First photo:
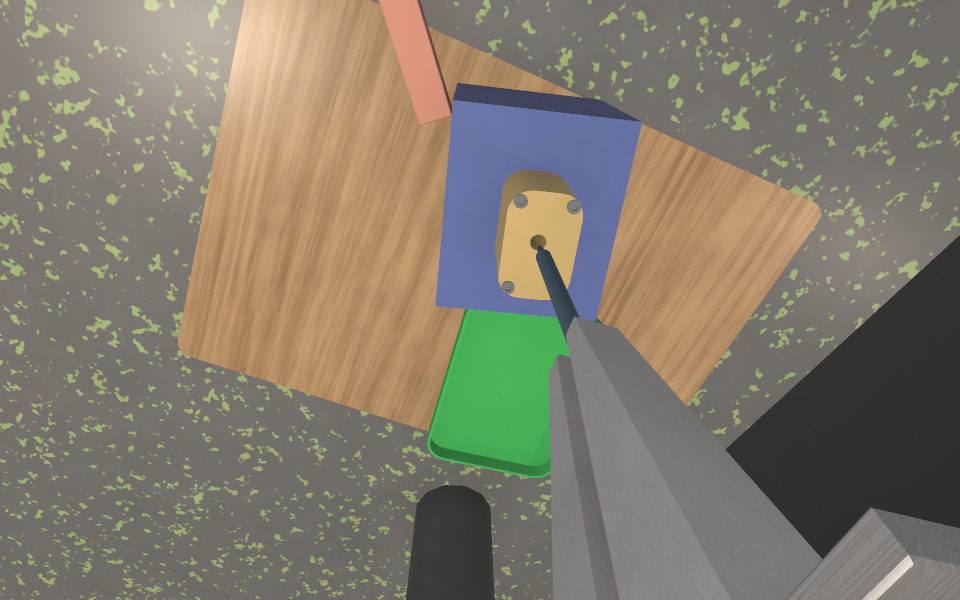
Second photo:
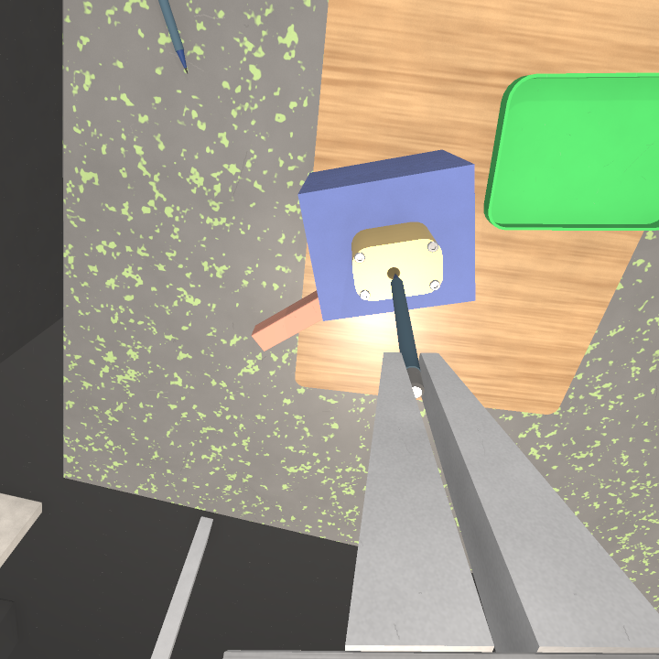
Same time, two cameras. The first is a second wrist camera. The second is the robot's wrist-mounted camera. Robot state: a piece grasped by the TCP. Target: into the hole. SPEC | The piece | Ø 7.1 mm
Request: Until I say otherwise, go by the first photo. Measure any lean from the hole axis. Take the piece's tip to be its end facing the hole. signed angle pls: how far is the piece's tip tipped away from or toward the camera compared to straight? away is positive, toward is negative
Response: +2°

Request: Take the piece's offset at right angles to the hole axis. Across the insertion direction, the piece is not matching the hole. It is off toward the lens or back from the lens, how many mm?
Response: Back from the lens, 1 mm.
